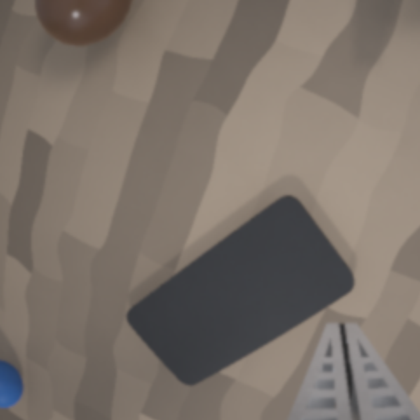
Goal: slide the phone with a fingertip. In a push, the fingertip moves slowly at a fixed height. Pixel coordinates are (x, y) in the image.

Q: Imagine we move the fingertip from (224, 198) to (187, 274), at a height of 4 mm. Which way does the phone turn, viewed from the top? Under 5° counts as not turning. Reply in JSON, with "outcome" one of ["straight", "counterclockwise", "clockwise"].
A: {"outcome": "counterclockwise"}
